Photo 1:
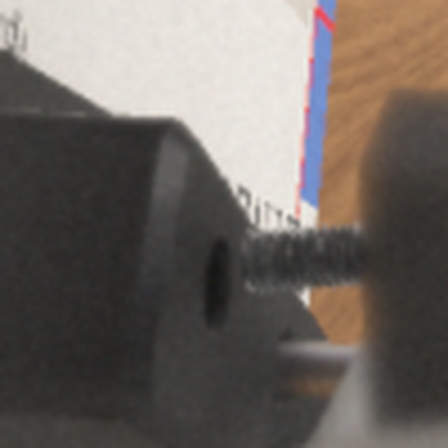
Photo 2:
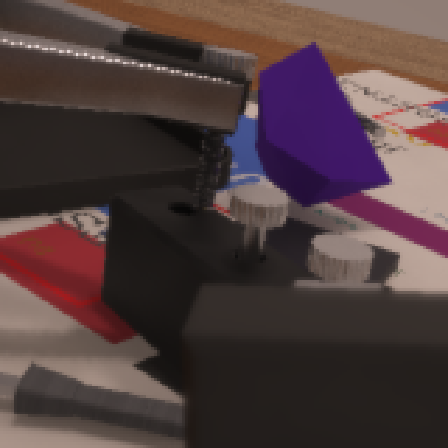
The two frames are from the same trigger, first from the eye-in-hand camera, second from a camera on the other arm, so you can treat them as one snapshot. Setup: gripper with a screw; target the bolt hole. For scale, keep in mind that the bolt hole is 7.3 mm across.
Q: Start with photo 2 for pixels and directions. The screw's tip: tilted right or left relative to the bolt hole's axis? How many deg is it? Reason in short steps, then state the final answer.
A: Tip at [202, 207]
30 mm back along its center line: [222, 97]
If it were straight, that would be at [219, 100]
The difference has a component of 2.4 px right
At about 3.86 px/mm, that's 2.4 / 3.86 = 0.6 mm
Its tail end leans asin(0.6 / 30) = 1° that way, so its tip points left
Answer: left, 1 deg
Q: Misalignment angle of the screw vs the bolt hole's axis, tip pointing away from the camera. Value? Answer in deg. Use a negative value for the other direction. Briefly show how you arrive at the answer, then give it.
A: If it were straight, the screw would be seen about 68° from end-on
It's seen about 75° from end-on
Its tail end leans 75 - 68 = 7° away from the camera, so its tip points toward the camera
Answer: -7
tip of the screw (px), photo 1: [250, 261]
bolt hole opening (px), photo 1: [218, 285]
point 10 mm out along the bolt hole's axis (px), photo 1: [328, 292]
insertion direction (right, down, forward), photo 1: [-0.99, -0.05, 0.12]
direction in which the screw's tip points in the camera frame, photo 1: [-0.98, 0.07, 0.16]
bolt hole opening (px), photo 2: [182, 208]
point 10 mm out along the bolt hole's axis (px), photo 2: [187, 174]
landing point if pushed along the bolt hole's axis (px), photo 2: [202, 212]
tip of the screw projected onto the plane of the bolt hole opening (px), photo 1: [234, 260]
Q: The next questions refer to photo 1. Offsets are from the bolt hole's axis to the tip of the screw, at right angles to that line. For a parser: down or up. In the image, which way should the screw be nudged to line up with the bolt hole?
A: down
